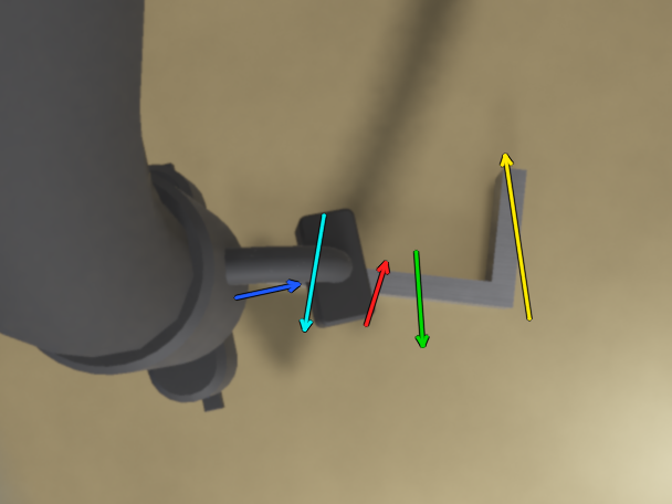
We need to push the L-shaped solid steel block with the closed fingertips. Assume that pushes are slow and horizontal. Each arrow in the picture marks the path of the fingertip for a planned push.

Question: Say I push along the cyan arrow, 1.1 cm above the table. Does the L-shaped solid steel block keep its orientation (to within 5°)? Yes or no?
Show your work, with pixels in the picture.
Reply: The push goes from (324, 215) to (304, 329).
In the picture, it goes mostly down.
The center of mass is at (416, 267).
The push's line passes left of the center of mass.
Pushing down, left of the center of mass, turns it counterclockwise.
Answer: No
